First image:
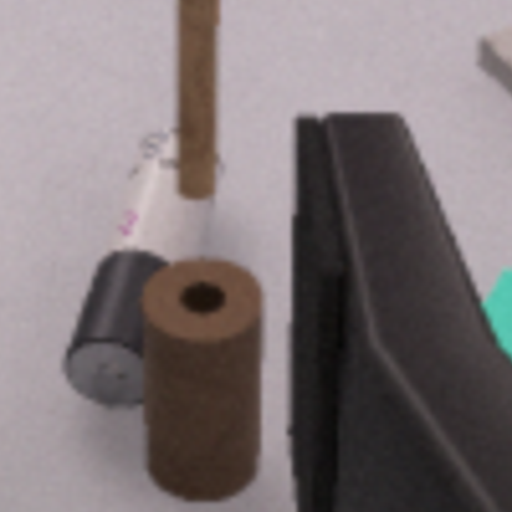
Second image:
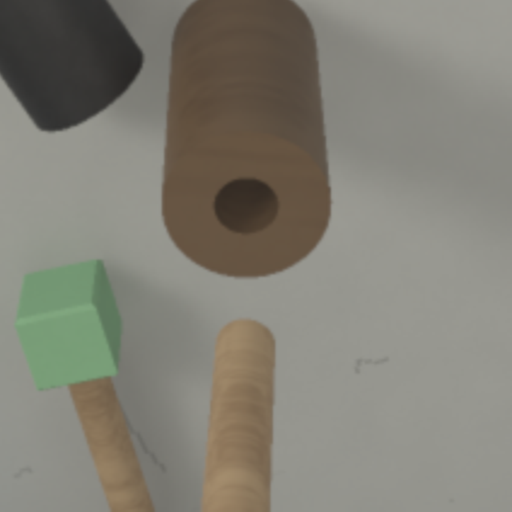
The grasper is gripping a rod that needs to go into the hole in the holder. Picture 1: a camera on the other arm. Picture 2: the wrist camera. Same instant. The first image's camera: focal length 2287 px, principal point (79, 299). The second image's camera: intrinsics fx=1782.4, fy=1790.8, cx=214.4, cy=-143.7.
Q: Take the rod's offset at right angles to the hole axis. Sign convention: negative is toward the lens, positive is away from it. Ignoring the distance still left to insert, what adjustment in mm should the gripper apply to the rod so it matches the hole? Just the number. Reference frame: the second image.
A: -1.2
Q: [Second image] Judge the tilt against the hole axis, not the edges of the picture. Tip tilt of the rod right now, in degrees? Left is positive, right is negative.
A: -2°
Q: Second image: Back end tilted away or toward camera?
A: toward
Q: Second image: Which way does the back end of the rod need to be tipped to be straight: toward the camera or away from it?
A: The back end needs to be tipped away from the camera.
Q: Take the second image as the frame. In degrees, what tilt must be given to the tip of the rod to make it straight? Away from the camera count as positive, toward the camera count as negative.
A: -4°
